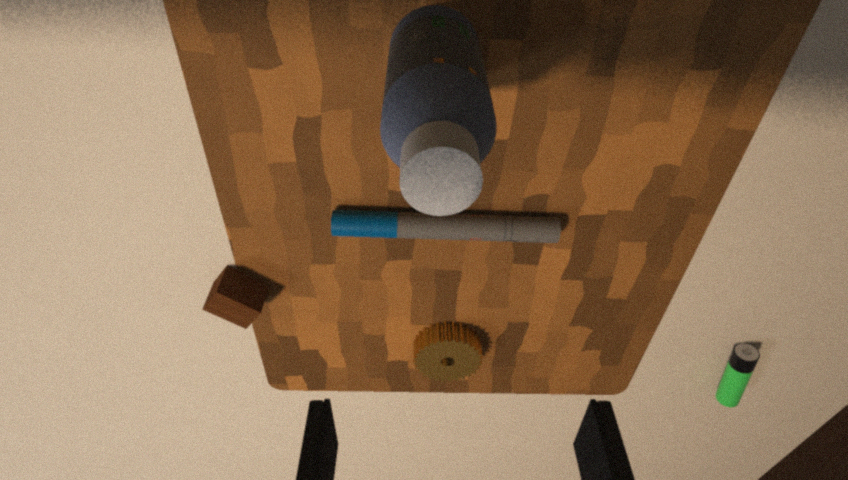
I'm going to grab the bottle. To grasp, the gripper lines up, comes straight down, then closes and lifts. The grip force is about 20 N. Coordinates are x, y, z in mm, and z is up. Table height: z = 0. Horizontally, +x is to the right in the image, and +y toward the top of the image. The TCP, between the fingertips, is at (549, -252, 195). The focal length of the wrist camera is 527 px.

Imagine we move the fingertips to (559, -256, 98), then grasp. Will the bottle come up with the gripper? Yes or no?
No
